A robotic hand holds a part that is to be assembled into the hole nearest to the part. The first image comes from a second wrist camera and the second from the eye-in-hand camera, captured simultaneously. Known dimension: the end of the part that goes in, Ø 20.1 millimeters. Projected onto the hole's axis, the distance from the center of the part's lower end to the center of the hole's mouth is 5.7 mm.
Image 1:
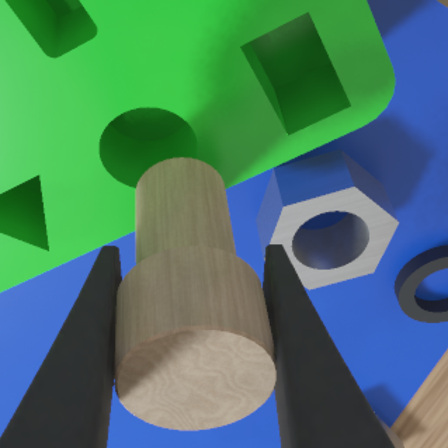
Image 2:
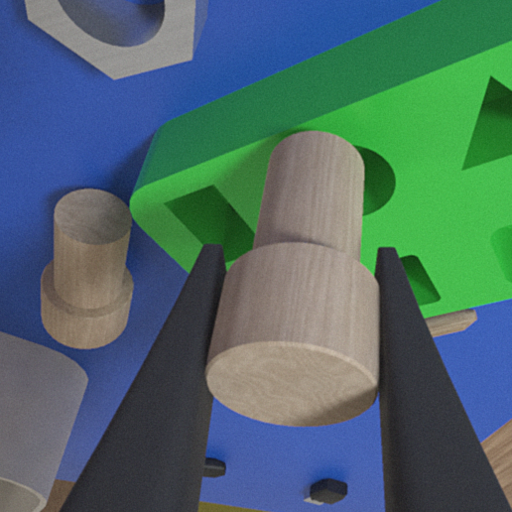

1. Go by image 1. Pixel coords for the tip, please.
(180, 194)
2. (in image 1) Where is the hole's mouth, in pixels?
(148, 150)
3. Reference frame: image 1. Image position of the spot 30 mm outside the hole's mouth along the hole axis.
(150, 239)
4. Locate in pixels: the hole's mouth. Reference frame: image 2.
(347, 183)
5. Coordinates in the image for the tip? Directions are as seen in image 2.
(316, 170)
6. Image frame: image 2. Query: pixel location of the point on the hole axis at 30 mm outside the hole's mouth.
(341, 287)
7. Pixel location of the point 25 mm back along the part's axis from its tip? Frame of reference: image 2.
(306, 261)
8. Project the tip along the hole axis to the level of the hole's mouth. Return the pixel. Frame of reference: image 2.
(318, 152)
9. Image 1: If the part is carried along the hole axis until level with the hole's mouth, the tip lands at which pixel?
(179, 179)
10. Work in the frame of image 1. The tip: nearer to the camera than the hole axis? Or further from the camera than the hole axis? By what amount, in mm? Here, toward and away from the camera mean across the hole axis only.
8.5 mm further
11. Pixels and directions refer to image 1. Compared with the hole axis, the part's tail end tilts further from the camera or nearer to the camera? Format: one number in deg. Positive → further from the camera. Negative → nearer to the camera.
0
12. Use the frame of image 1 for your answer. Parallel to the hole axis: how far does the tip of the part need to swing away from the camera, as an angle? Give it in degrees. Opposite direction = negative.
0
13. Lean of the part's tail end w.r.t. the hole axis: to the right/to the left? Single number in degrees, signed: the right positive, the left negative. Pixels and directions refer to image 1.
0
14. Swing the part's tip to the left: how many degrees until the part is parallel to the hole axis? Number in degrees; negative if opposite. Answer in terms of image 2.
0
